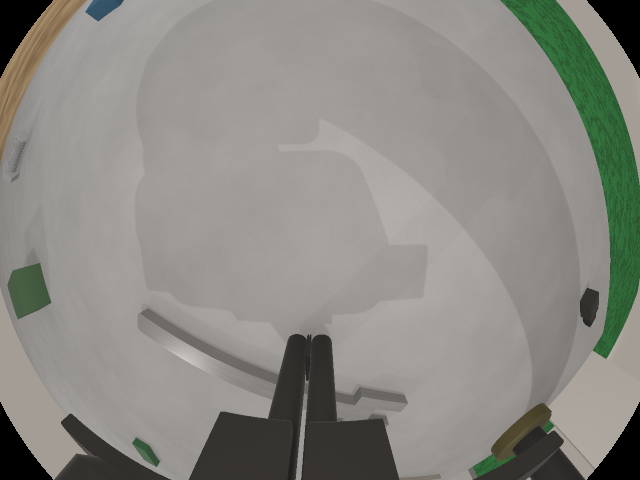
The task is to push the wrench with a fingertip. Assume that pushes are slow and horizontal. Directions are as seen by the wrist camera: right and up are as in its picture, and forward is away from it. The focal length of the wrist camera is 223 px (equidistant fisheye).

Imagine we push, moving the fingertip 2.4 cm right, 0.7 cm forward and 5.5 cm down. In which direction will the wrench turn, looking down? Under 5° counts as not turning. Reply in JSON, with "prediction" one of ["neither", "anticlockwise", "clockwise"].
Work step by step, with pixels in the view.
The push goes from (309, 347) to (352, 416).
In the view, it goes mostly down.
The center of mass is at (277, 388).
The push's line passes right of the center of mass.
Pushing down, right of the center of mass, turns it clockwise.
Answer: {"prediction": "clockwise"}
